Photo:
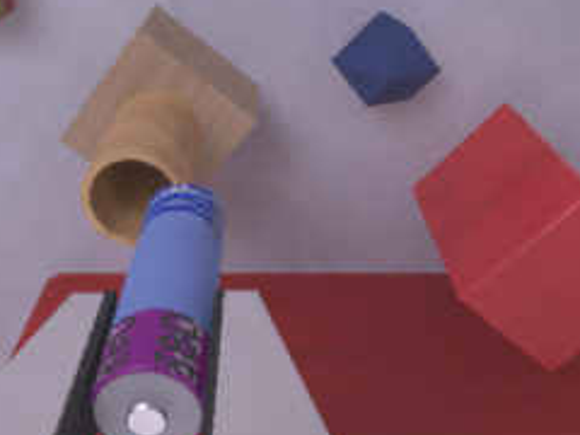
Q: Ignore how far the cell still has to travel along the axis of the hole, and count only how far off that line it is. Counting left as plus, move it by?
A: 10.3 mm
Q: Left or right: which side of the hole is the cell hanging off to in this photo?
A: right
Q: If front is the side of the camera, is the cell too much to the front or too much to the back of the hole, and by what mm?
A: Too much to the front, 3.7 mm.
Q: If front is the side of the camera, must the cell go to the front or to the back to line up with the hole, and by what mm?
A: To the back, 3.7 mm.
